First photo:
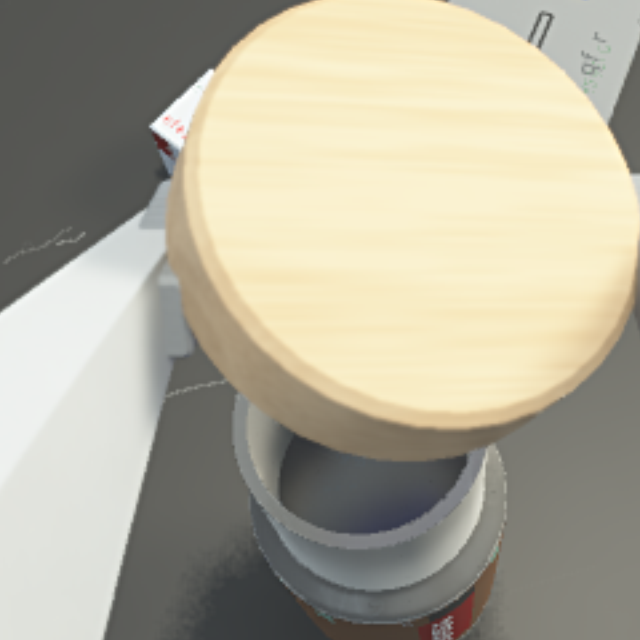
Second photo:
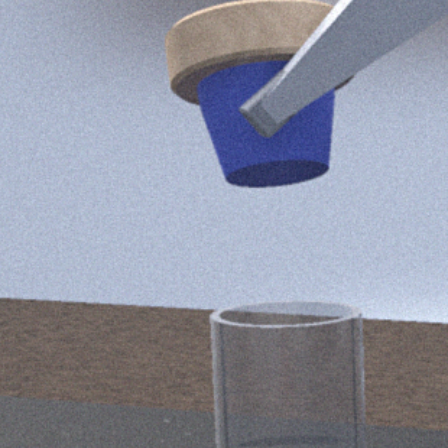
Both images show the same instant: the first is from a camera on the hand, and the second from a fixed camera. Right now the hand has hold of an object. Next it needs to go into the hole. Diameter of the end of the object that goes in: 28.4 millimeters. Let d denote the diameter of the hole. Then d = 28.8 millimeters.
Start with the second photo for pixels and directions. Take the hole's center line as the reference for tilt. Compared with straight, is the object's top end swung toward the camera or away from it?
The top end is swung away from the camera.
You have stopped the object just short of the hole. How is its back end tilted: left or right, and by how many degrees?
Left, 5°
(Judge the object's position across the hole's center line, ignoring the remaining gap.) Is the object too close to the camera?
Yes.
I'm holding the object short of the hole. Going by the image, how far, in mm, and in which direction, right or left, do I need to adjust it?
0.8 mm, right
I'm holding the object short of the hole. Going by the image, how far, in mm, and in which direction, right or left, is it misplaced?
0.8 mm, left
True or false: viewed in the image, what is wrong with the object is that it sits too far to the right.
False
